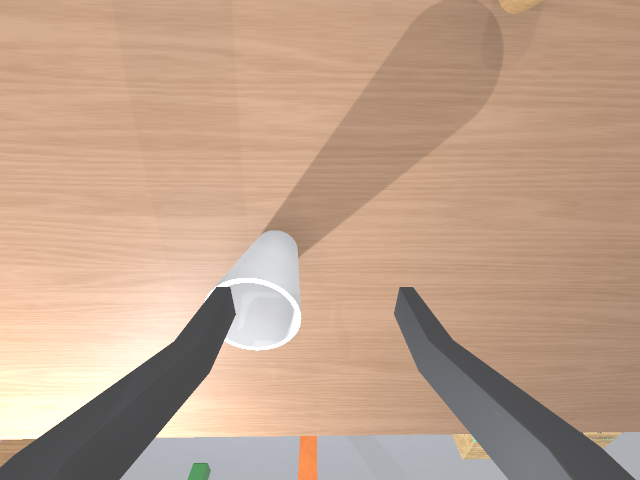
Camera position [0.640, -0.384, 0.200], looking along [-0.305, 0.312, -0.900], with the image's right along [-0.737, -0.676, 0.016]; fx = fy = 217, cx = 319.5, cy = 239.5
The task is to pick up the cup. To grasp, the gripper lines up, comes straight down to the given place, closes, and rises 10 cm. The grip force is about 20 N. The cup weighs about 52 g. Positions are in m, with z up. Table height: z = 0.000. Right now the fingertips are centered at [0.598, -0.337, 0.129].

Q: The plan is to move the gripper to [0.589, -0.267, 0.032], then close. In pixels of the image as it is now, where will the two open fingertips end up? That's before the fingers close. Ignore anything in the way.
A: [236, 278] and [310, 278]

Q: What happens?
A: It's held firmly, and lifts cleanly.

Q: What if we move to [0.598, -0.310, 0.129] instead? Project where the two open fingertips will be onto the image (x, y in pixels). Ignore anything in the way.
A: [200, 335] and [350, 335]

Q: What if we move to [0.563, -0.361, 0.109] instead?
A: [329, 282] and [461, 282]
